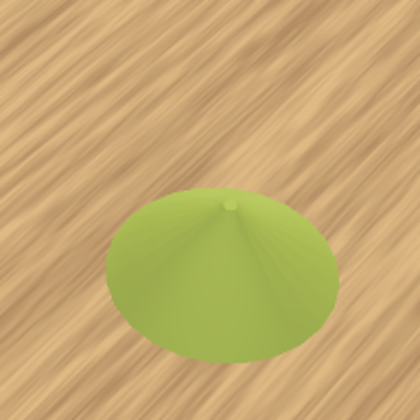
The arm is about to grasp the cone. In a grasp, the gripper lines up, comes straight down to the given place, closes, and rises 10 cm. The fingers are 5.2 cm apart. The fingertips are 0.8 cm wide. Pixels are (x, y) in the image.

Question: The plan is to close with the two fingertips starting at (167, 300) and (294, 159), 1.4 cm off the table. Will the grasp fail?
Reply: Yes
